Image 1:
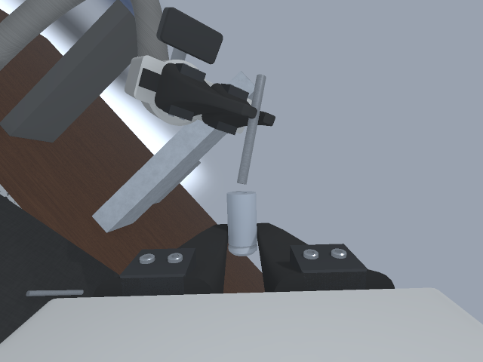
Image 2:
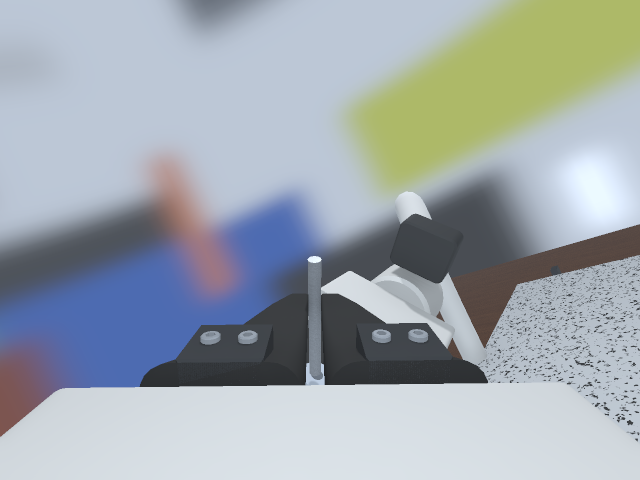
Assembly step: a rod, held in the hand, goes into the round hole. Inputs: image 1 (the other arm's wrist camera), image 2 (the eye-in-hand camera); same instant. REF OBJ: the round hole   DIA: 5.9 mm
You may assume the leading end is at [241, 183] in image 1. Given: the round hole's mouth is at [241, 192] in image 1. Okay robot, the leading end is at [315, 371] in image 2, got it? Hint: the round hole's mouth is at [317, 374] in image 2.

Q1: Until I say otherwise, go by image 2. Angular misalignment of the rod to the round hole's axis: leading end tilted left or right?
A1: Right
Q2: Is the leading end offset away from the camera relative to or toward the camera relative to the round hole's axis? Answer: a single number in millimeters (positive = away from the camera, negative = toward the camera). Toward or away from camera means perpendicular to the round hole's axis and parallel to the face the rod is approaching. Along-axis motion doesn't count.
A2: -3
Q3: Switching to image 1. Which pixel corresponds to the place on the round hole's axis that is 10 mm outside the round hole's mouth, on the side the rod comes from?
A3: [240, 173]
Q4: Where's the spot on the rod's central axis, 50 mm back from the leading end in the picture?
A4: [258, 92]
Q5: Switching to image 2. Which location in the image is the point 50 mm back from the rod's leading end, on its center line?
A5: [314, 279]
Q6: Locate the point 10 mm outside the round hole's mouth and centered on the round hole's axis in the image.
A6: [322, 359]
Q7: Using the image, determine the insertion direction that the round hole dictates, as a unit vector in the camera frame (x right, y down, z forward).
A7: [-0.24, 0.86, 0.45]
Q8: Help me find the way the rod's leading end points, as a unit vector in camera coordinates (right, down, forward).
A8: [0.00, 0.90, 0.44]
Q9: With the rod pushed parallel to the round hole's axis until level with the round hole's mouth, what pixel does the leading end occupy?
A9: [312, 378]
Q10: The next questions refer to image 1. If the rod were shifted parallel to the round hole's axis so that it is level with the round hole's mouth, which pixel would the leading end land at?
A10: [241, 192]
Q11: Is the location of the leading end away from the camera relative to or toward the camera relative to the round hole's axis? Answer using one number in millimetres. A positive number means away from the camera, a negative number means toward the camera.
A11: 3
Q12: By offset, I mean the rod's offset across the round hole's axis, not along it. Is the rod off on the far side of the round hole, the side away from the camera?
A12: Yes
